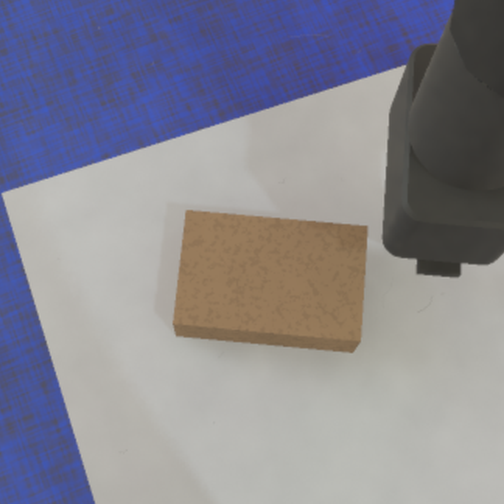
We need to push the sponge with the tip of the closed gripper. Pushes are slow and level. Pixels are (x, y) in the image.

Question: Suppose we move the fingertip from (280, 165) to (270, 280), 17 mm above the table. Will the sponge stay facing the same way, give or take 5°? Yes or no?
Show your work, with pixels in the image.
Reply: In the image, it goes mostly down.
The center of mass is at (270, 282).
The push's line passes through the center of mass.
Pushing down, through the center of mass, slides it with almost no turn.
Answer: Yes
